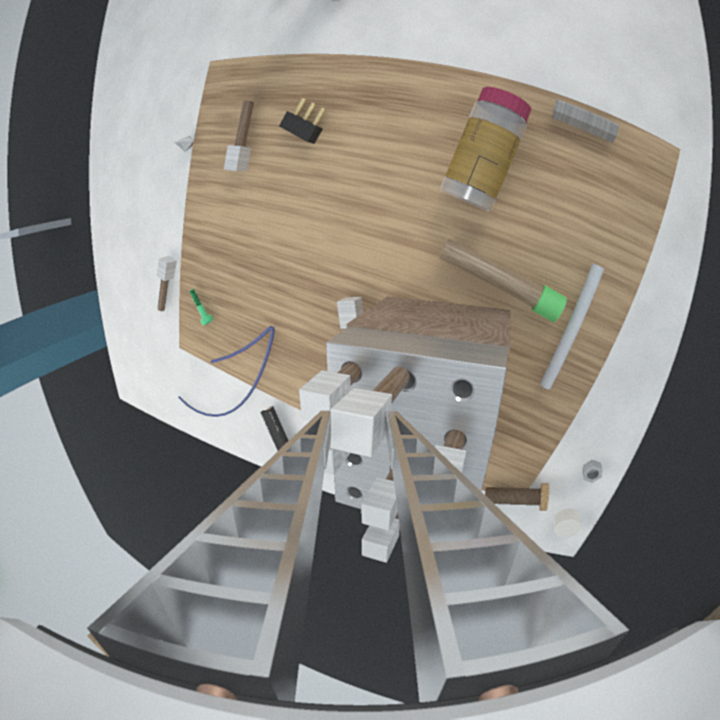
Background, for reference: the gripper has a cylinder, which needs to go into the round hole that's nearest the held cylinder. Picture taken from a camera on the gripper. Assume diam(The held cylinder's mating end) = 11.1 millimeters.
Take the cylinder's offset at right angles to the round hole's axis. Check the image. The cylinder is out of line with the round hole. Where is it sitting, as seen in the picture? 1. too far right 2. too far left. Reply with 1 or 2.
2

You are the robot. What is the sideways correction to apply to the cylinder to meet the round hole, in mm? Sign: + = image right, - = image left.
+2 mm

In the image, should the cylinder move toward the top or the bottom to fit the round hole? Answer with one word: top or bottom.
bottom

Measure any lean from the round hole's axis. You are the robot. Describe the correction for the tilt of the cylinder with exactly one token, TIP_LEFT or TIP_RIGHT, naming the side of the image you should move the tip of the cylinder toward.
TIP_RIGHT

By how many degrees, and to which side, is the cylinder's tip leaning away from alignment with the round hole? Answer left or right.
2 degrees, left

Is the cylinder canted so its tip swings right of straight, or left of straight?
Left

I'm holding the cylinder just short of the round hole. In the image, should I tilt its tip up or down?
Up
